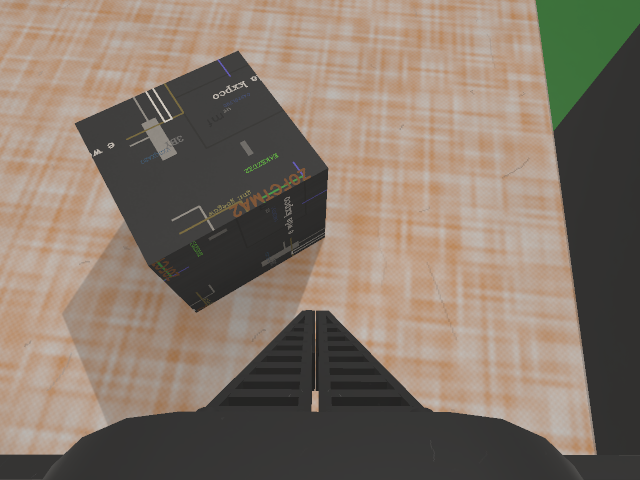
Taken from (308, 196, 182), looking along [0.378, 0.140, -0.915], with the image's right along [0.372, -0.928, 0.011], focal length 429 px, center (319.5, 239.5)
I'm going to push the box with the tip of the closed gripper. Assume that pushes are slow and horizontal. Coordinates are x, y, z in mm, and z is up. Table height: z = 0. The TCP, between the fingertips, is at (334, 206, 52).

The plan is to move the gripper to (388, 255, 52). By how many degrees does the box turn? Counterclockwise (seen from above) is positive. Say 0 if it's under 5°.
28
